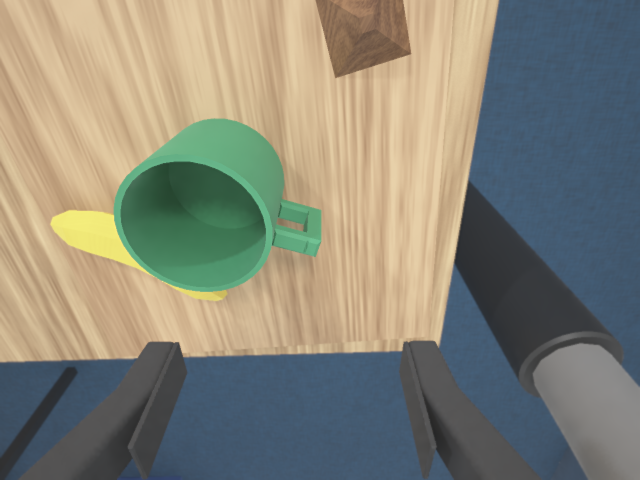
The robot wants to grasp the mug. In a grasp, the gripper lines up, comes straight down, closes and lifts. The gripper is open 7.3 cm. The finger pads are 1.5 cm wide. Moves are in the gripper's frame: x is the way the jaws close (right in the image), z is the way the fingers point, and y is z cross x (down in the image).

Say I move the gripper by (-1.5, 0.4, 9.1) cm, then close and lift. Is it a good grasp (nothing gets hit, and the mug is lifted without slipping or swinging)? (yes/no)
yes

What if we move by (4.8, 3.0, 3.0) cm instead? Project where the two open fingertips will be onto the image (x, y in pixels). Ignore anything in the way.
(324, 350) and (488, 350)

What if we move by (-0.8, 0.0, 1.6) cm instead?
(176, 324) and (372, 323)
